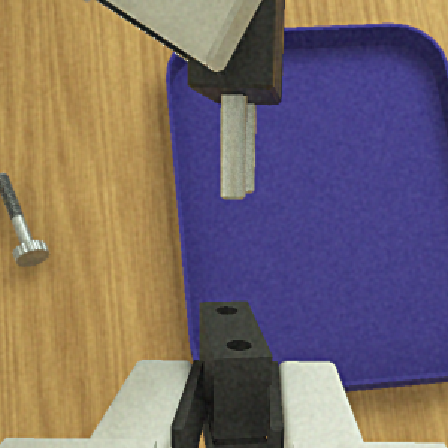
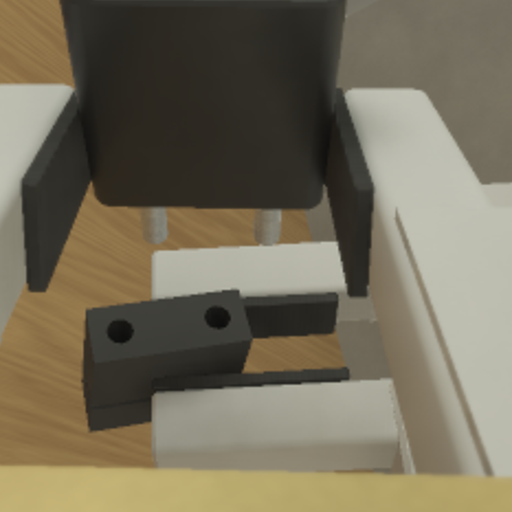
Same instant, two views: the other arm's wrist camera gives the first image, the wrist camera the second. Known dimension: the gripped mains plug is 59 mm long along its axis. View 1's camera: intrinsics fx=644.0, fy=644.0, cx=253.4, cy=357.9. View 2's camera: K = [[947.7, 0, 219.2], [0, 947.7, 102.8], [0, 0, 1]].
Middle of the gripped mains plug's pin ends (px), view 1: (238, 195)
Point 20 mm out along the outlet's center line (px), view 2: (180, 266)
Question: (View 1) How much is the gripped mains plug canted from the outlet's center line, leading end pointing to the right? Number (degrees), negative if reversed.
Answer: 1
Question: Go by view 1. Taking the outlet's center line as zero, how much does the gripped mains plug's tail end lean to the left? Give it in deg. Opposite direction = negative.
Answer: 1
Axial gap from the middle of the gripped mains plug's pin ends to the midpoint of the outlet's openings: 29 mm
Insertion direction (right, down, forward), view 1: [-0.04, 0.90, 0.43]
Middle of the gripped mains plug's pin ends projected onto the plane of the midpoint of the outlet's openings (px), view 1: (234, 335)
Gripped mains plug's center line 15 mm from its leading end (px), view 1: (239, 109)
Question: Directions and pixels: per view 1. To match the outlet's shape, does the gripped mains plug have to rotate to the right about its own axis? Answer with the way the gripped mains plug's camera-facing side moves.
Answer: Yes
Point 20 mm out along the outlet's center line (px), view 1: (234, 234)
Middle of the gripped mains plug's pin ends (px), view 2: (210, 236)
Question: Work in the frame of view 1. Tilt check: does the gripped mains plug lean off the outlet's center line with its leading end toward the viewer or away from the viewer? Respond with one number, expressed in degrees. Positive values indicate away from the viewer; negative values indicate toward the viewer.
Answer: -8
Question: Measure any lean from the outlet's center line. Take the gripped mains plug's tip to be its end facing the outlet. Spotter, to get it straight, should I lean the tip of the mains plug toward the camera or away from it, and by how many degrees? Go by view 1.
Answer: Away from the camera, 8°
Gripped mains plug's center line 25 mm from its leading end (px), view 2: (208, 142)
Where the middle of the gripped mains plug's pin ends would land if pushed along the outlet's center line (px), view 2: (192, 321)
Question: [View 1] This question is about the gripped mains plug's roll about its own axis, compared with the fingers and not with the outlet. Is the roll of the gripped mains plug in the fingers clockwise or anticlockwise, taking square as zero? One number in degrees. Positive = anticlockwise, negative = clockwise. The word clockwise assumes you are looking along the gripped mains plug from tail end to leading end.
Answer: 0
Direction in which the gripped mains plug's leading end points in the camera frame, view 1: [-0.02, 0.95, 0.30]
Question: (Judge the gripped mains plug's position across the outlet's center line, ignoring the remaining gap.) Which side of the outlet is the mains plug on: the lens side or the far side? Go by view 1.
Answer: the lens side
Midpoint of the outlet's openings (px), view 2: (169, 324)
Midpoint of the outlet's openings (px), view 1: (232, 326)
